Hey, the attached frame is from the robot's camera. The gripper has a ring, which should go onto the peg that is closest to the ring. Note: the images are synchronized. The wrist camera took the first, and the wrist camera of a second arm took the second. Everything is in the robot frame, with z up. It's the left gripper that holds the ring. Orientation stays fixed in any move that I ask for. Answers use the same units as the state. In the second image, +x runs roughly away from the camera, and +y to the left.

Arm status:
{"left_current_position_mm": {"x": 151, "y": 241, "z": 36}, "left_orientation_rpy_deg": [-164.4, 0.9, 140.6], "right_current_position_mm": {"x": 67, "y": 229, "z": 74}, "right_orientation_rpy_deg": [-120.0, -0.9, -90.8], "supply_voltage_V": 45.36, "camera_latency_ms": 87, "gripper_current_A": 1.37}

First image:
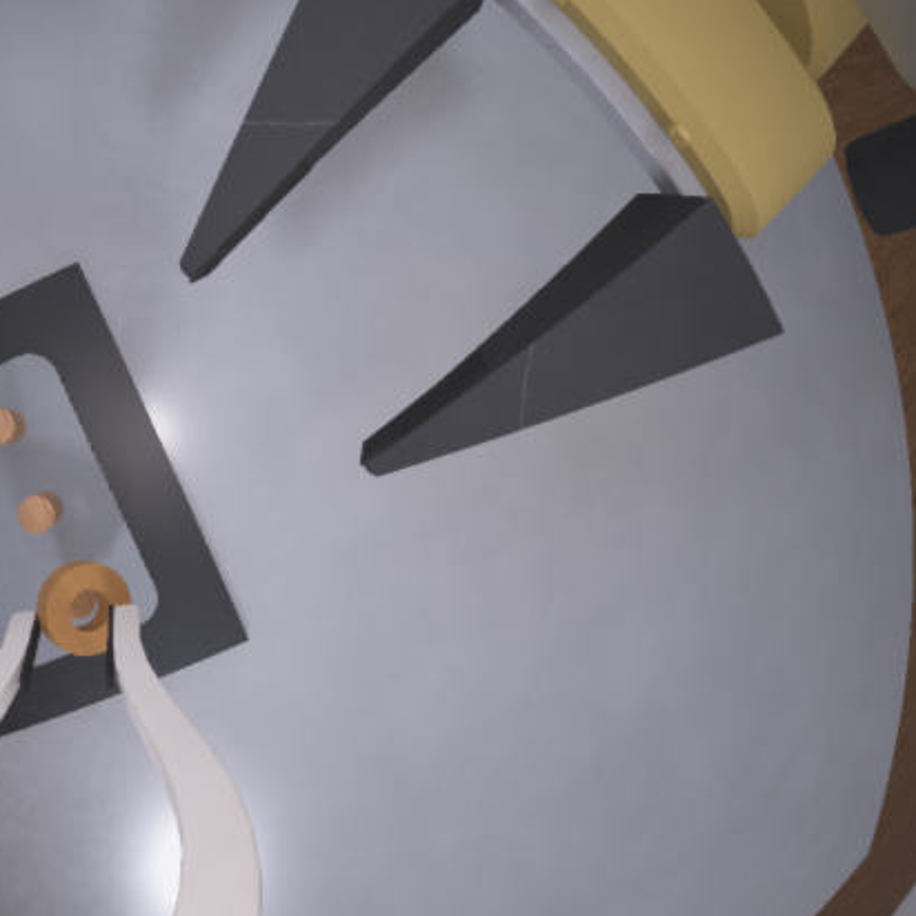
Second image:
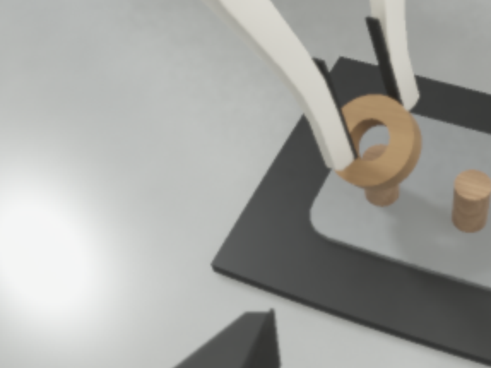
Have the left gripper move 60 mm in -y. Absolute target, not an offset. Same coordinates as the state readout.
{"x": 151, "y": 181, "z": 36}
